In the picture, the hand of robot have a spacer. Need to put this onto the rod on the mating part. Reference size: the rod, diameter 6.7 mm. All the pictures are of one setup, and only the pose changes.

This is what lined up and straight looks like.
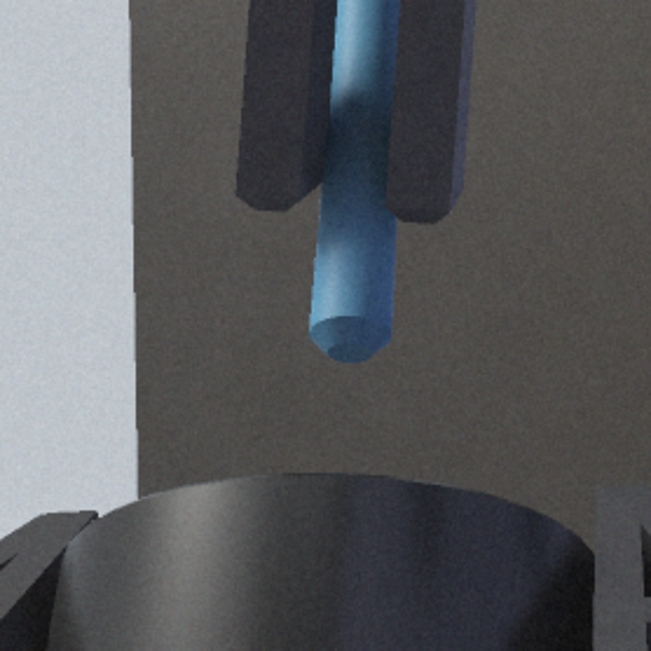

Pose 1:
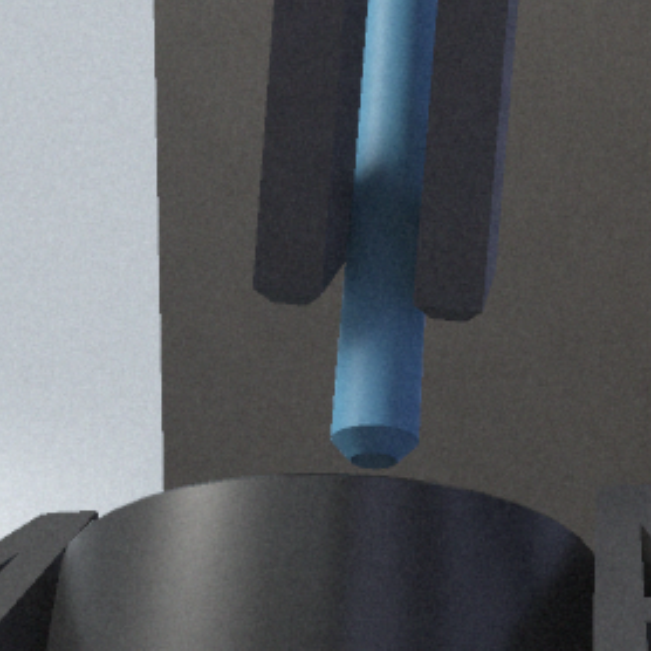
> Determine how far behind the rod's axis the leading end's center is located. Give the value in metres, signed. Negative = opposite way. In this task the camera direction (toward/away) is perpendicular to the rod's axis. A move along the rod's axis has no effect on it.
0.0020

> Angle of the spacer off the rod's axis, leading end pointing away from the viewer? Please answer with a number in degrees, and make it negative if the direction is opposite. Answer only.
4

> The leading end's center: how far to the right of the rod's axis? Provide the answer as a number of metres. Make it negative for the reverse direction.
-0.0023

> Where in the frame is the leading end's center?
x=335, y=576

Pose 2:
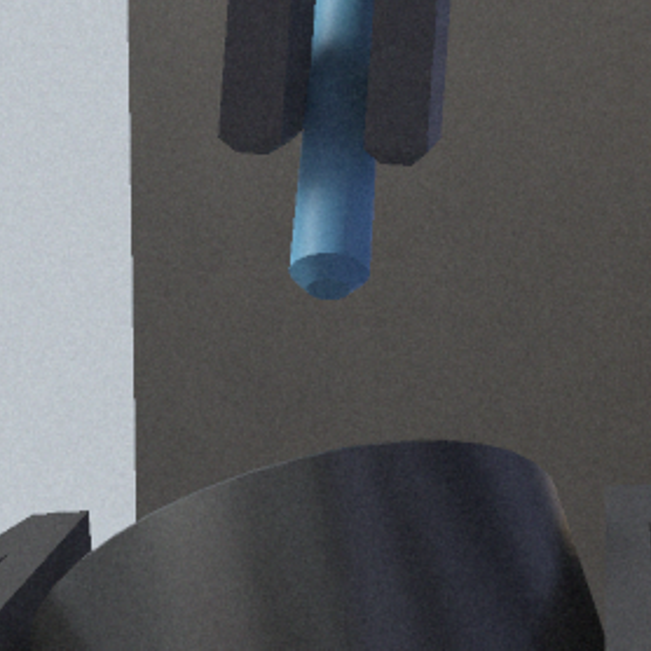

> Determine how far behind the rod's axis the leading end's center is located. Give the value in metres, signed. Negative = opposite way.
0.0002

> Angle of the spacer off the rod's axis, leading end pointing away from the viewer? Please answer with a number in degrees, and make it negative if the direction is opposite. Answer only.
4

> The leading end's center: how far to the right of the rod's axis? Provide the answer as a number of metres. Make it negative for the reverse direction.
-0.0001

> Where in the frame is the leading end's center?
x=305, y=576

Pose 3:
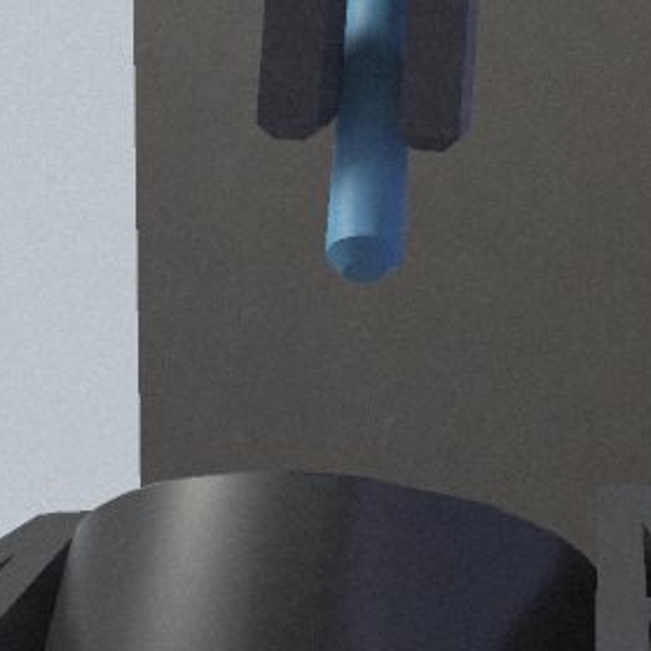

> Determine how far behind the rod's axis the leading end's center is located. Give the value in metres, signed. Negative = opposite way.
-0.0021

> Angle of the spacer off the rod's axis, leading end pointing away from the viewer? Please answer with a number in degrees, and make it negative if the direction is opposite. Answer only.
-1

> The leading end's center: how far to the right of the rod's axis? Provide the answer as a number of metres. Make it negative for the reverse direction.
-0.0003

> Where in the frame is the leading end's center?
x=341, y=576

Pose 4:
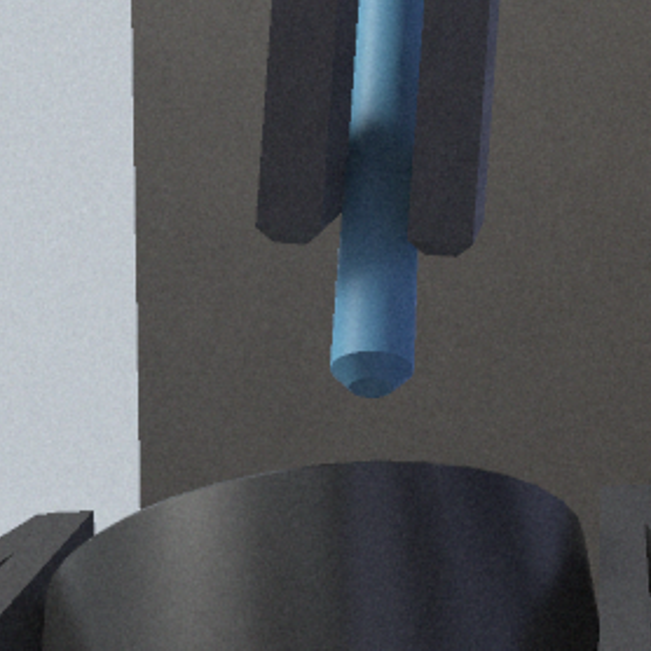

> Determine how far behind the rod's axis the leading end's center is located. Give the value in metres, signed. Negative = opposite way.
-0.0001

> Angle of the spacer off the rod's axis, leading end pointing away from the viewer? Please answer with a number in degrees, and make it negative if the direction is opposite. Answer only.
2

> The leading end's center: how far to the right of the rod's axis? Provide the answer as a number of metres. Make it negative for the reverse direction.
-0.0028

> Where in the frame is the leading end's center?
x=322, y=576
